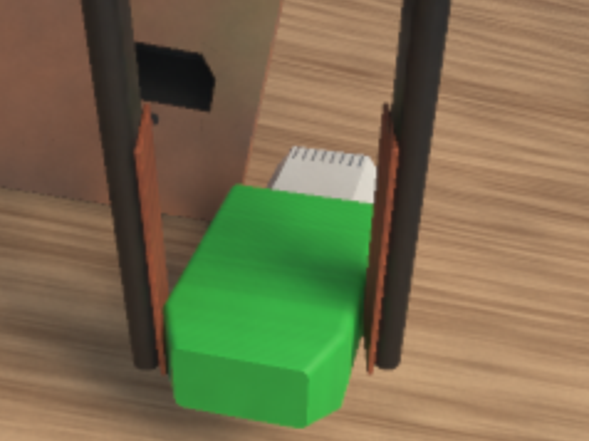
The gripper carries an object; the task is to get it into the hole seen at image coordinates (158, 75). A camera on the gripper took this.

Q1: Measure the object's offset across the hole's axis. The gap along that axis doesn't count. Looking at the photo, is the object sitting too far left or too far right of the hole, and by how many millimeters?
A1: Too far right, 27.4 mm

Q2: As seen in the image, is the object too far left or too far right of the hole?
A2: Too far right

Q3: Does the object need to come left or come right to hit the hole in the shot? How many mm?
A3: Left, 27.4 mm

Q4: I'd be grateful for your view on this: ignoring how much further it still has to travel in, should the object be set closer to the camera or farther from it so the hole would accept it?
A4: closer

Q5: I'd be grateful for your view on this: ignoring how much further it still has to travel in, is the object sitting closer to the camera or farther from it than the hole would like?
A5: farther

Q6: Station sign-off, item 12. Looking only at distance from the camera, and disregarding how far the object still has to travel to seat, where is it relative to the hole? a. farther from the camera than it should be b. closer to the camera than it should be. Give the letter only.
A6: a

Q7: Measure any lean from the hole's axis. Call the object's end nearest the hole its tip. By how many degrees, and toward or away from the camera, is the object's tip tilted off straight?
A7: 2.8 degrees, away from the camera.

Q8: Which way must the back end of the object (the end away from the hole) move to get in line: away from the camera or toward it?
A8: Away from the camera

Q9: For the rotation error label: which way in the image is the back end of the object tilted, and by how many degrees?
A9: Left, 15.0°

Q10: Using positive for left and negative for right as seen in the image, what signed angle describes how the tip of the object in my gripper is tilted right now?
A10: -15.0°

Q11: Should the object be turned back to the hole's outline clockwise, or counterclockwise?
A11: clockwise

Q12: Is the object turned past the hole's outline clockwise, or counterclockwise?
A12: counterclockwise
